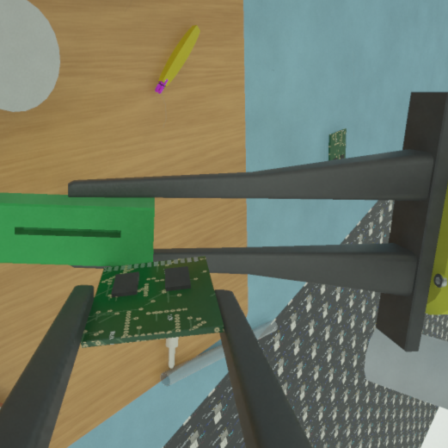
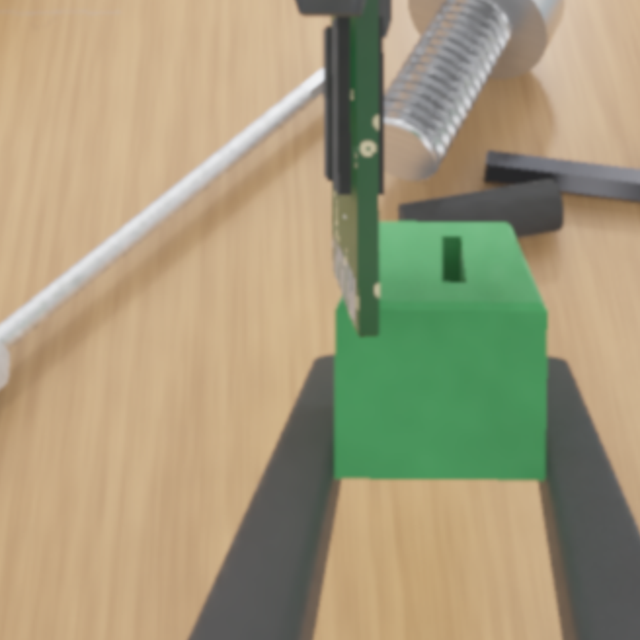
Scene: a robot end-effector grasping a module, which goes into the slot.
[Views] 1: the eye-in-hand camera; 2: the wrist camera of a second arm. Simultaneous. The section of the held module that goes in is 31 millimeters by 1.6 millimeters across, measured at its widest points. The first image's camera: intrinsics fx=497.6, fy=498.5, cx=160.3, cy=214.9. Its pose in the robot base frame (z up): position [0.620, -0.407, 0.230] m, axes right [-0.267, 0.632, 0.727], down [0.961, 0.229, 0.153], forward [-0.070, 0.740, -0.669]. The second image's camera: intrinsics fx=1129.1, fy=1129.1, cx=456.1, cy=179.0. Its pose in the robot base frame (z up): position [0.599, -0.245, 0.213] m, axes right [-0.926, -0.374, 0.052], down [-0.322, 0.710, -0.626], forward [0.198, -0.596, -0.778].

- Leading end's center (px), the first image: (154, 264)
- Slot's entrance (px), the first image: (67, 232)
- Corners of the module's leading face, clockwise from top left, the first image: (103, 267), (205, 255), (205, 260), (104, 272)
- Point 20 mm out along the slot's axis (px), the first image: (54, 253)
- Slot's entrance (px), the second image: (452, 256)
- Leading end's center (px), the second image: (352, 299)
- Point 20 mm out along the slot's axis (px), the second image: (455, 74)
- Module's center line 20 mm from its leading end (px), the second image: (350, 68)
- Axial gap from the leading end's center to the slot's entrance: 0.4 mm
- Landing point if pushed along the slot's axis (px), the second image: (352, 303)
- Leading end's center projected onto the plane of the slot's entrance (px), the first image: (154, 263)

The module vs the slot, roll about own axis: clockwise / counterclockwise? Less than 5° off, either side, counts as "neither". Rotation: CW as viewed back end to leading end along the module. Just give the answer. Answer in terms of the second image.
Counterclockwise

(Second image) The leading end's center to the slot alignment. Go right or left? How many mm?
Right, 9.8 mm

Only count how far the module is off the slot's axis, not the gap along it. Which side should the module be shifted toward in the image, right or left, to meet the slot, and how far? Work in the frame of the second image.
Right, 9.8 mm

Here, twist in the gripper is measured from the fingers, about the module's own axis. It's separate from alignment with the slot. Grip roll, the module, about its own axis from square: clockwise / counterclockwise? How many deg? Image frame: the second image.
Counterclockwise, 9°

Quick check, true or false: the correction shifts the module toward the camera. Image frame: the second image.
False

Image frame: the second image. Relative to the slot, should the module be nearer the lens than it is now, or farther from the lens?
Farther

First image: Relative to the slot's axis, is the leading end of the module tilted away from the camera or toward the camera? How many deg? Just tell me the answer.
Toward, 1°

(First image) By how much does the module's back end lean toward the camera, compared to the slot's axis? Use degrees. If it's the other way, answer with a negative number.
-1
